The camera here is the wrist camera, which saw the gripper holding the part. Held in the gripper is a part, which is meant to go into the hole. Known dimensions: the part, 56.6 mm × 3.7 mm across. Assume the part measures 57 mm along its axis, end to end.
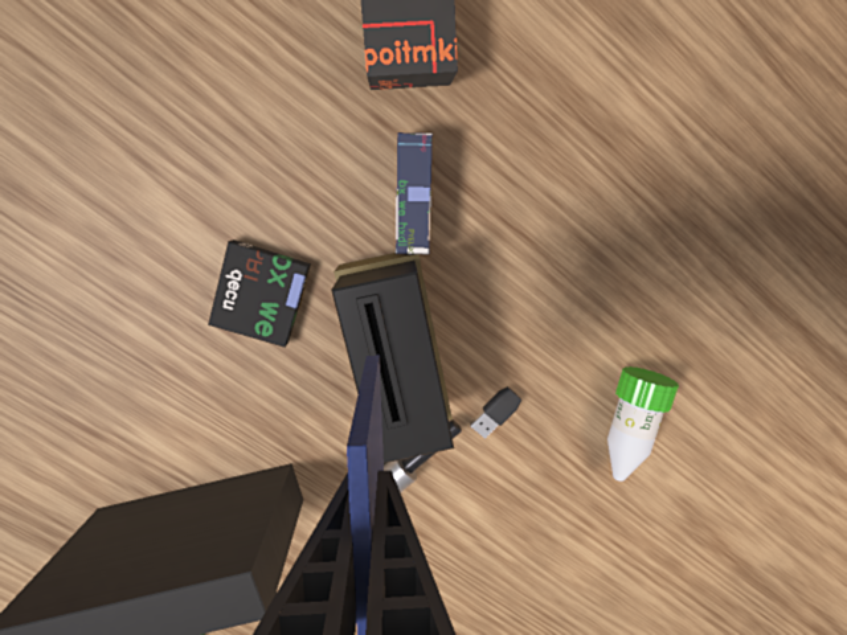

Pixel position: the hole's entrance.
[382, 364]
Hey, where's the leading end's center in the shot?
[376, 444]
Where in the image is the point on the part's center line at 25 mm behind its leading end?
[372, 489]
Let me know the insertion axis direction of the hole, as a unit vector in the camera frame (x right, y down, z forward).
[-0.05, -0.25, 0.97]
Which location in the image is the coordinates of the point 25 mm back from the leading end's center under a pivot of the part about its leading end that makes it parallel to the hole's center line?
[373, 492]
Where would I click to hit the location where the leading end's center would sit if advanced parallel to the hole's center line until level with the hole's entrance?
[382, 364]
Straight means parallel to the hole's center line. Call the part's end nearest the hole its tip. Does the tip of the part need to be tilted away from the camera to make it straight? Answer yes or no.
no
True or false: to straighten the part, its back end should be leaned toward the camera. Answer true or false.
false
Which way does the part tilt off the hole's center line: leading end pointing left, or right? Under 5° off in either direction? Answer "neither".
neither
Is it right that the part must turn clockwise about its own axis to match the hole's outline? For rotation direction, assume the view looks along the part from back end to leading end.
No
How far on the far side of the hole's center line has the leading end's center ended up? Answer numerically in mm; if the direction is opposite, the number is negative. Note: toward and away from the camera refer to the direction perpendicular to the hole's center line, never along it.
0
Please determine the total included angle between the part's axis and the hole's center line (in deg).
2°
